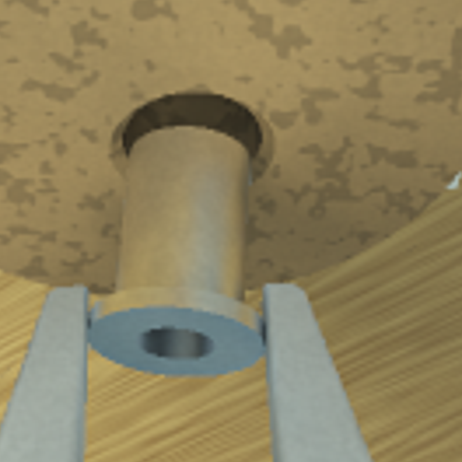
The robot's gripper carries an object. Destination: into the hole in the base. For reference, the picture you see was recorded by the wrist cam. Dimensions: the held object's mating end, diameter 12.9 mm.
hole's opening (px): [192, 150]
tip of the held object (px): [190, 159]
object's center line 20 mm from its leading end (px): [176, 334]
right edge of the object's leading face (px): [250, 162]
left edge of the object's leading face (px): [130, 156]
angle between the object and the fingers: 11 degrees
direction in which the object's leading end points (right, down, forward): [0.08, -0.84, 0.53]
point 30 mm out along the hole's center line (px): [201, 400]
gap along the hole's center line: 1 mm
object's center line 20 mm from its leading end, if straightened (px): [195, 318]
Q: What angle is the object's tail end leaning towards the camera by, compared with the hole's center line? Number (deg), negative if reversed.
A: -9
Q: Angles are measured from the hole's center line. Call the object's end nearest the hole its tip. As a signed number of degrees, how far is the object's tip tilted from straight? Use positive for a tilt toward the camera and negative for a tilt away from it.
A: +9°
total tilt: 11 degrees
